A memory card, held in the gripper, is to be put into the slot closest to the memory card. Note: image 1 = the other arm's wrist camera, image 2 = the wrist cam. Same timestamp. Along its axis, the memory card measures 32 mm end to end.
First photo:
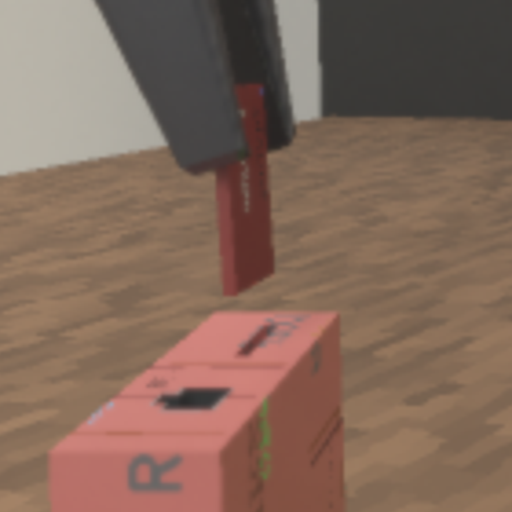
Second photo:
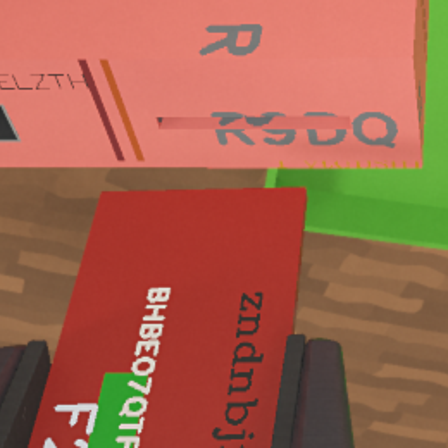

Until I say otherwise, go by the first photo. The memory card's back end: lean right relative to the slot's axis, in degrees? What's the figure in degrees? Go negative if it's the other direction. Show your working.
Leading end at (250, 285)
30 mm back along its center line: (237, 99)
If it were straight, that would be at (244, 99)
The difference has a component of 6.7 px left
At about 6.33 px/mm, that's 6.7 / 6.33 = 1.1 mm
Its back end leans asin(1.1 / 30) = 2° that way, so its leading end points right
Answer: -2

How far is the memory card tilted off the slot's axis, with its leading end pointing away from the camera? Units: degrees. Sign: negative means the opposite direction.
-3

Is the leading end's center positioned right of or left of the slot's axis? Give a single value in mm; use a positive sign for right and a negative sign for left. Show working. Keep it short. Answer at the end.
Leading end at (250, 285), slot at (258, 339)
Gap along the axis ≈ 9.8 mm
Pushed straight in, it lands at (252, 345)
Its miss has a component of 6.2 px left
Scale that way ≈ 6.26 px/mm
Offset = 6.2 / 6.26 = 1.0 mm
Answer: -1.0

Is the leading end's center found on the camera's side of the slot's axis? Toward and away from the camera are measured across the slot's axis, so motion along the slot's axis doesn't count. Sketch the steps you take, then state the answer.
The first photo: leading end at (250, 285), slot at (258, 339)
The second photo: leading end at (205, 193), slot at (253, 122)
Let g be the gap along the axis, d the offset away from the first photo's camera, and s the offset to the right in the first photo
s ≈ -1.0 mm
In the first photo it looks 8.7 mm out along the axis: 0.98 g + 0.22 d = 8.7
In the second photo it looks -4.0 mm across the axis (right is positive): 0.88 d + 0.48 s = -4.0
Solving: g = 9.8 mm, d = -4.0 mm
Answer: yes
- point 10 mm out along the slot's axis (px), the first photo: (256, 278)
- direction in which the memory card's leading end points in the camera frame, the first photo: [0.07, 1.00, 0.00]
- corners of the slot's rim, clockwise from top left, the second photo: (155, 116), (349, 116), (351, 128), (159, 129)
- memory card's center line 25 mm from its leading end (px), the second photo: (162, 417)
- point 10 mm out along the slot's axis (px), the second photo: (239, 195)
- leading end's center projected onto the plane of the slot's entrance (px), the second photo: (221, 122)
